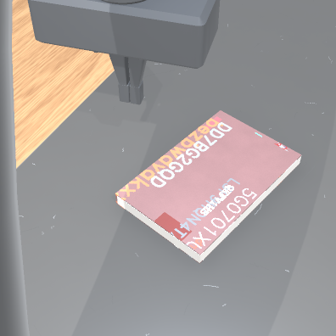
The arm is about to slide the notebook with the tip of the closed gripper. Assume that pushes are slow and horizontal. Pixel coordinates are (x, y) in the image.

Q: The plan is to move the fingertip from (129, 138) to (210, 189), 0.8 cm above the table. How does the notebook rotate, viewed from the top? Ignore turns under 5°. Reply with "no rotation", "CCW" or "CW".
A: CCW
